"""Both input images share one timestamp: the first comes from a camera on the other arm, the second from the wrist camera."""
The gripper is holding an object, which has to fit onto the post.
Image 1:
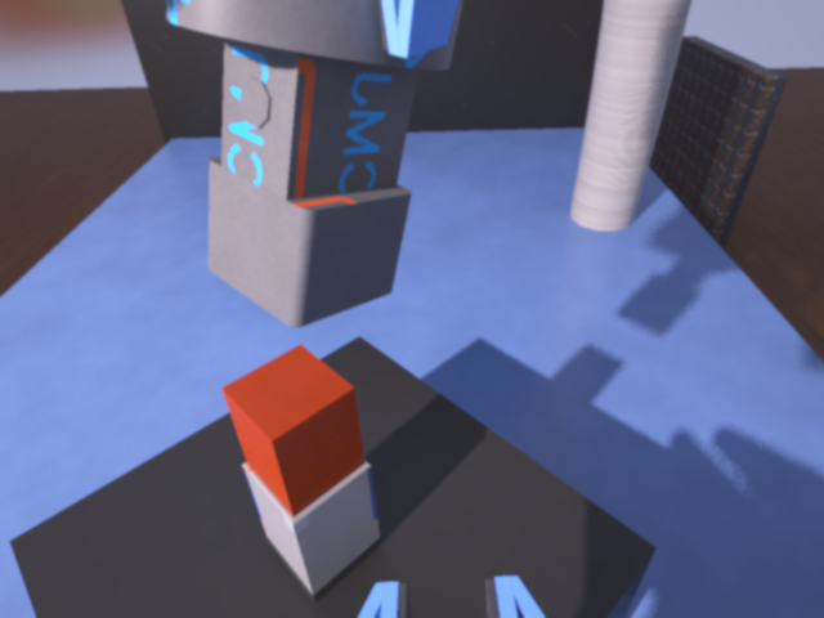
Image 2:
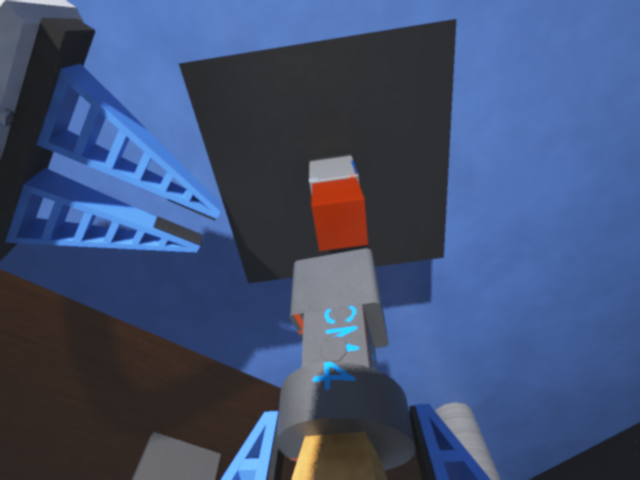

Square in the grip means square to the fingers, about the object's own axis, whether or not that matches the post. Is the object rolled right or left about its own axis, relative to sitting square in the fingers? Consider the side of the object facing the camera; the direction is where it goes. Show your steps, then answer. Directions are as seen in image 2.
Across its leading end, its midline runs from (303, 284) to (376, 272)
Square in the fingers, that would run from (302, 280) to (376, 276)
So it's rolled about 9° left
=> left
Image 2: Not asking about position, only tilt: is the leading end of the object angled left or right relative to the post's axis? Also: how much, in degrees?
right, 3°
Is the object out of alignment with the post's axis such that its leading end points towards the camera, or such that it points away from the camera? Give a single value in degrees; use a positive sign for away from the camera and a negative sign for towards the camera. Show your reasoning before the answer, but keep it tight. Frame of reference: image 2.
If it were straight, the object would be seen about 36° from end-on
It's seen about 51° from end-on
Its rear end leans 51 - 36 = 15° away from the camera, so its leading end points towards the camera
=> -15
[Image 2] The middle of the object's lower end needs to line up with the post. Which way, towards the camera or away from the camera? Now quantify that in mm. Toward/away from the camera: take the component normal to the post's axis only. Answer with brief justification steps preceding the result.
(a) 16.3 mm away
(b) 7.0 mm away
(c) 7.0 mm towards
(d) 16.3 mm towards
Image 2: leading end at (339, 278), post at (340, 226)
Image 1: leading end at (302, 280), post at (287, 387)
Let g be the gap along the axis, d the offset away from image 2's camera, and s the offset to the right in image 2
s ≈ -3.5 mm
In image 2 it looks 19.2 mm out along the axis: 0.46 g + 0.89 d + 0.02 s = 19.2
In image 1 it looks 20.5 mm out along the axis: 0.73 g + 0.28 d + 0.62 s = 20.5
Solving: g = 28.4 mm, d = 7.0 mm
=> c
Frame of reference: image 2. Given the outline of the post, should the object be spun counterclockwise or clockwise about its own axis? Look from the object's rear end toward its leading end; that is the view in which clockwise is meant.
clockwise
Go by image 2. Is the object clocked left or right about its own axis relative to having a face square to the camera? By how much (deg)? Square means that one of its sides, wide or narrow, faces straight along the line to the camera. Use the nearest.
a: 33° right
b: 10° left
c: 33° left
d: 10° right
b
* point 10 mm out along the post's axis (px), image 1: (280, 355)
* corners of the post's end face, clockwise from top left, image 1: (221, 387), (300, 344), (354, 387), (271, 441)
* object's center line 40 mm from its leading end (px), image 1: (325, 73)
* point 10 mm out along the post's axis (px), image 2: (342, 237)
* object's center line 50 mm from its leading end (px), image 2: (347, 427)
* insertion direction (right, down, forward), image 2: [-0.03, -0.50, 0.87]
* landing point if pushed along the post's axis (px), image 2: (334, 241)
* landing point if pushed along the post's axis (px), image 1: (321, 380)
